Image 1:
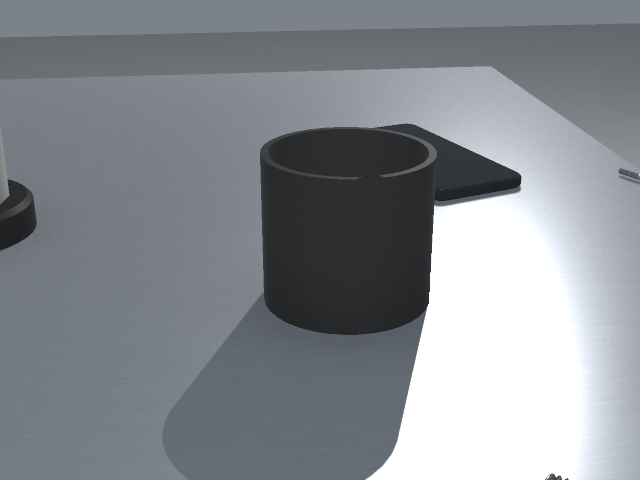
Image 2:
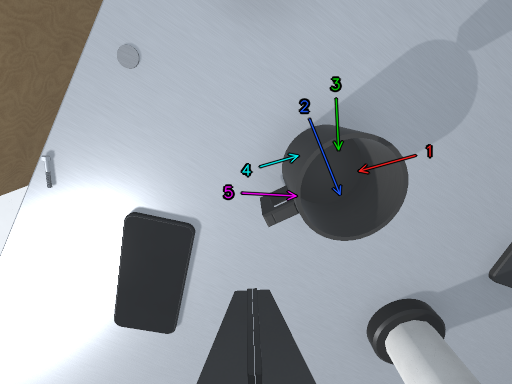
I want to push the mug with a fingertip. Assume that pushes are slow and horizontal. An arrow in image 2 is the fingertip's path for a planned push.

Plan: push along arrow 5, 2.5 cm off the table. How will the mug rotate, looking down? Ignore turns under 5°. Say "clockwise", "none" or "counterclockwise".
counterclockwise

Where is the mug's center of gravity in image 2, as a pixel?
[326, 177]
